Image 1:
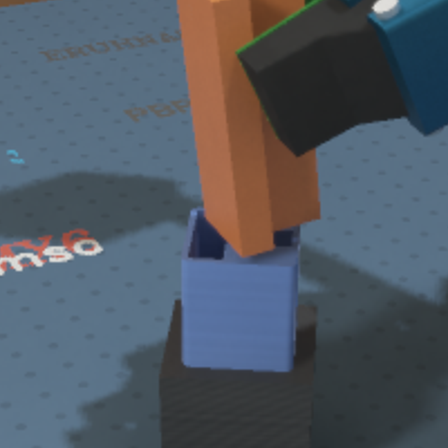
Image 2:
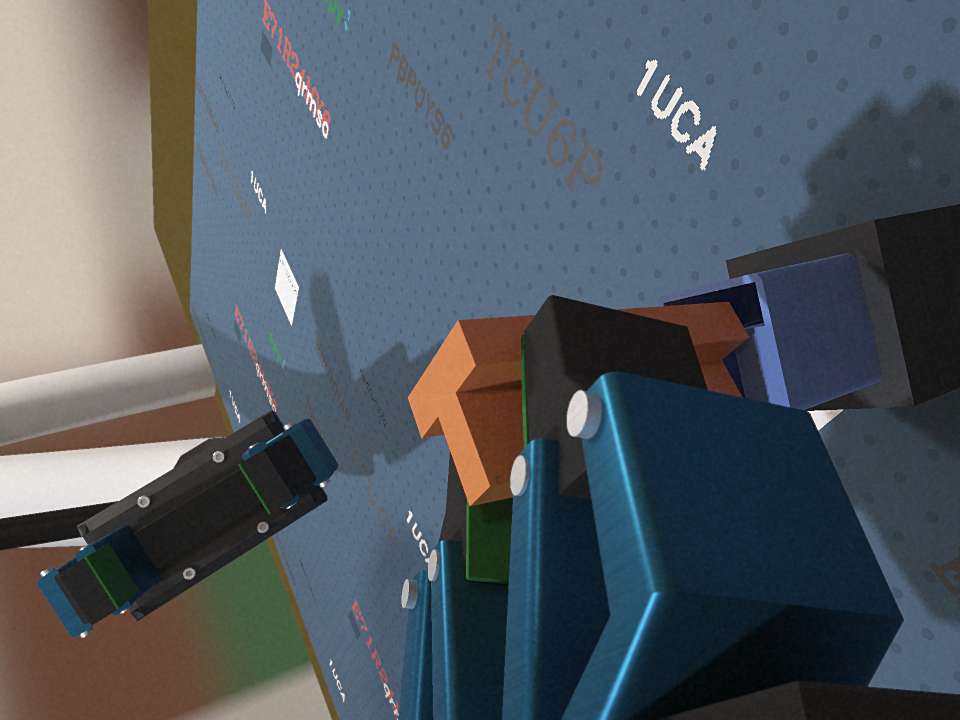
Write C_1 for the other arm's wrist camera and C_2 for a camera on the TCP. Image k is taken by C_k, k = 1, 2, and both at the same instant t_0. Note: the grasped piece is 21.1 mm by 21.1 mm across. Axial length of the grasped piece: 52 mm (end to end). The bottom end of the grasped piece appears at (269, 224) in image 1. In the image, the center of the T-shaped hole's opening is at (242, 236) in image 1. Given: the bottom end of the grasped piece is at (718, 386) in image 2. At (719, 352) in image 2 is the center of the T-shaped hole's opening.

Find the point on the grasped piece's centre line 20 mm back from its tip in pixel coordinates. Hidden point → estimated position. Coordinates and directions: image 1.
(260, 135)
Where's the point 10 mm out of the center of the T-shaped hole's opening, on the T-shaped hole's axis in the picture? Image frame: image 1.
(242, 193)
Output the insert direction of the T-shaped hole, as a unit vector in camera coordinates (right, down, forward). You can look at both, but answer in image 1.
[-0.04, 0.78, 0.63]
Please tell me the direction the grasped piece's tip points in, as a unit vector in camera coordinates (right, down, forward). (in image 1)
[0.07, 0.78, 0.62]
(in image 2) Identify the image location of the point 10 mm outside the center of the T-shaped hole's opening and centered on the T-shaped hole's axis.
(678, 363)
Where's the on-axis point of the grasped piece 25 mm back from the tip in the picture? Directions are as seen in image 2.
(607, 403)
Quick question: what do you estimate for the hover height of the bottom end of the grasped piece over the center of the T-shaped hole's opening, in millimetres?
2.7
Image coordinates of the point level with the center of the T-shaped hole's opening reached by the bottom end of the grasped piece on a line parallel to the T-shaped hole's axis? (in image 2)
(728, 383)
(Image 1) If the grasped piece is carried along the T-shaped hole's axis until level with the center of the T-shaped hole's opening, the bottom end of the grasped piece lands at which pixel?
(269, 236)
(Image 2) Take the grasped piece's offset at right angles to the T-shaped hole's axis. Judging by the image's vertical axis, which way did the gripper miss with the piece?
Down
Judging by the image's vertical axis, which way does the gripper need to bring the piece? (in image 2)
Up
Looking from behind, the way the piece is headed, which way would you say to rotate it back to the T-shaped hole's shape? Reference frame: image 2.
Clockwise.
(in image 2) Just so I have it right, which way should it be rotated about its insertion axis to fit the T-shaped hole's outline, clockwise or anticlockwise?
Clockwise
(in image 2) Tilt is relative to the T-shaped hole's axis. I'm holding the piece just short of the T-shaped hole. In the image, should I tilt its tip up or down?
Up
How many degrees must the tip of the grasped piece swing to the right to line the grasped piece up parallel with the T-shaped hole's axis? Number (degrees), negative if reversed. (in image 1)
-7
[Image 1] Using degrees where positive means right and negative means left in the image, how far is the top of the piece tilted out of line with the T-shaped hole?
-7°
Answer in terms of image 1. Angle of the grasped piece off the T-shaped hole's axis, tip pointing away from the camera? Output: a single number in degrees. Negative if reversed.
-1
